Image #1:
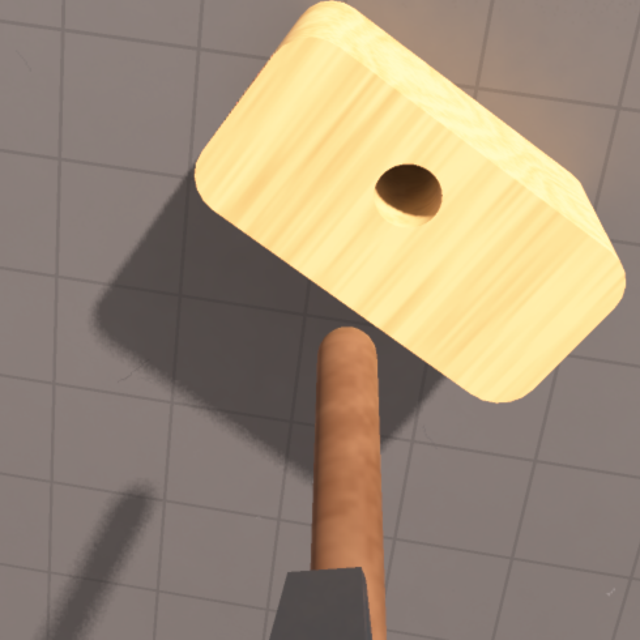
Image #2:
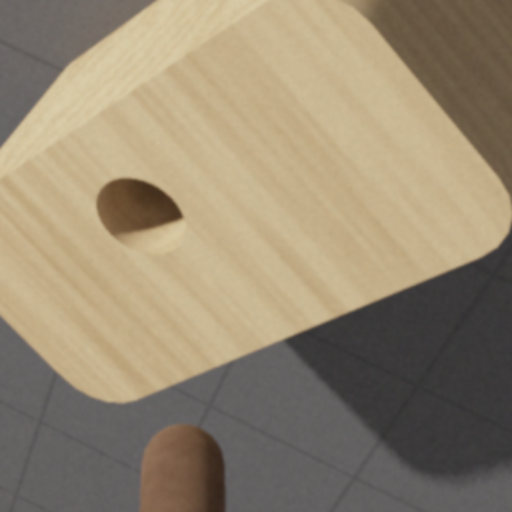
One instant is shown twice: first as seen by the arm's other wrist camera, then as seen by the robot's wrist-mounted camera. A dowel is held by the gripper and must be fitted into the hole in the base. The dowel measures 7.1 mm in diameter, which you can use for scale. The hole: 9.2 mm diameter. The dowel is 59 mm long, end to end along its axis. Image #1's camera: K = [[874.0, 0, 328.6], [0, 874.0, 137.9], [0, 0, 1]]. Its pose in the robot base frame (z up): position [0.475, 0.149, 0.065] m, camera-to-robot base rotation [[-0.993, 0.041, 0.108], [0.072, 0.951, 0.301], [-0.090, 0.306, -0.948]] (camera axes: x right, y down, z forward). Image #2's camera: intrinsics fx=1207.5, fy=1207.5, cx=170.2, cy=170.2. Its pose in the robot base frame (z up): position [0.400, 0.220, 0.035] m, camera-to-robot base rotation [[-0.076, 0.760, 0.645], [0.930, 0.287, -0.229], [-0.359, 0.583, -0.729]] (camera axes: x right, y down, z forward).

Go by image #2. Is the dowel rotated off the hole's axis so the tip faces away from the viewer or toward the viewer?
Away
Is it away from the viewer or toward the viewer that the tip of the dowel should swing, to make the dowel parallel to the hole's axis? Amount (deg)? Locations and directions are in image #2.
Toward, 8 degrees
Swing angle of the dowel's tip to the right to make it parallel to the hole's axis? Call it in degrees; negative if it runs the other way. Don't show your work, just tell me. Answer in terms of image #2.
+19
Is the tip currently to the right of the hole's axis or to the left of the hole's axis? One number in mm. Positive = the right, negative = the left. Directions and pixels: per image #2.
+12.9
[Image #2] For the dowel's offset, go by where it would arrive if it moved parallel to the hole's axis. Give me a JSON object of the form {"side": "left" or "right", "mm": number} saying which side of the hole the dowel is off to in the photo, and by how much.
{"side": "right", "mm": 12.9}
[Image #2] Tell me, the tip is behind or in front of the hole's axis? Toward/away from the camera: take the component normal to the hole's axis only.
Behind
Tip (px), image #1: (347, 334)
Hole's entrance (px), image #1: (407, 196)
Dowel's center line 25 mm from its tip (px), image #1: (347, 533)
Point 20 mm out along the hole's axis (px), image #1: (407, 261)
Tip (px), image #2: (183, 434)
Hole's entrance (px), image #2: (140, 216)
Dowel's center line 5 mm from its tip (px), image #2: (183, 481)
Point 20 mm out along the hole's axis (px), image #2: (49, 363)
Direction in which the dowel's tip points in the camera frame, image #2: [0.02, -0.61, 0.79]
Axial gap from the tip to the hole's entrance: 16.4 mm
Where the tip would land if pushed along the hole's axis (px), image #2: (242, 309)
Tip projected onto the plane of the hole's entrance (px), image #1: (355, 273)
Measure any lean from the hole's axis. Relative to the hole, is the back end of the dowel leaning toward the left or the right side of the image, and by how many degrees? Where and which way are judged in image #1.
Toward the right side, 5 degrees
